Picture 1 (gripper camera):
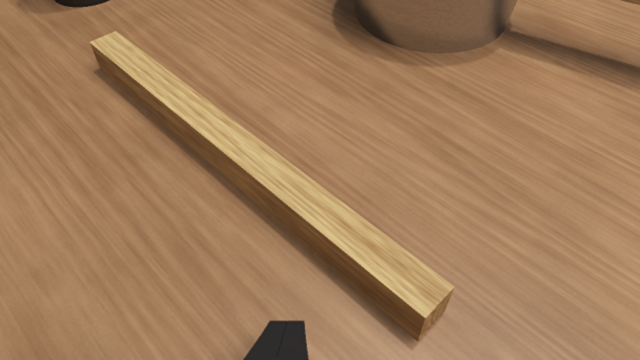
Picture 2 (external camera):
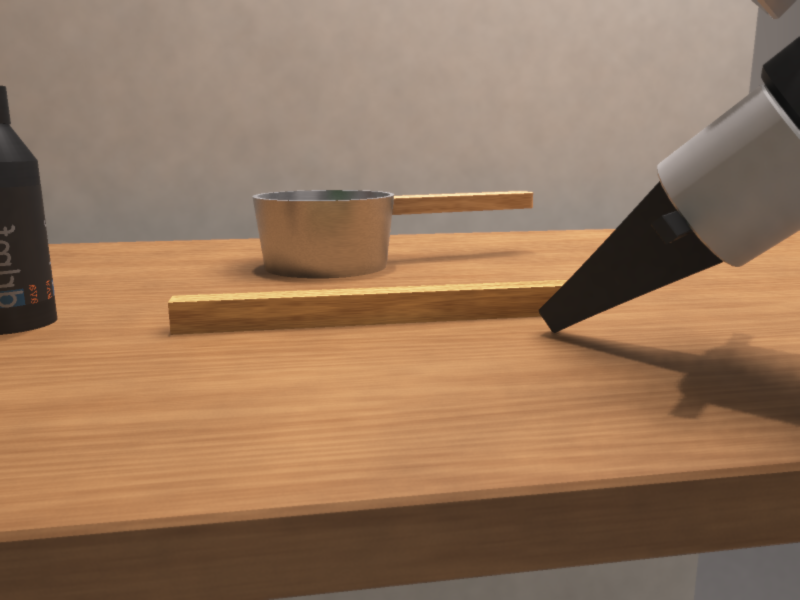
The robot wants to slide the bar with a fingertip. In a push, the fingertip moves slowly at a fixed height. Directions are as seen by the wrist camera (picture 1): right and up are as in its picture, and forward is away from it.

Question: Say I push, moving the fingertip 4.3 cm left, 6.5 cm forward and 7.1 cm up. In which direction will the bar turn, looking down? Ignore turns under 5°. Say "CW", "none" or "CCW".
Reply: none

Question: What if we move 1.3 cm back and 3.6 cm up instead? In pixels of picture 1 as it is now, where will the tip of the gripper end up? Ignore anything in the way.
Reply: (284, 239)

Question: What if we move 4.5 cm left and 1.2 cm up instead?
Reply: (156, 305)
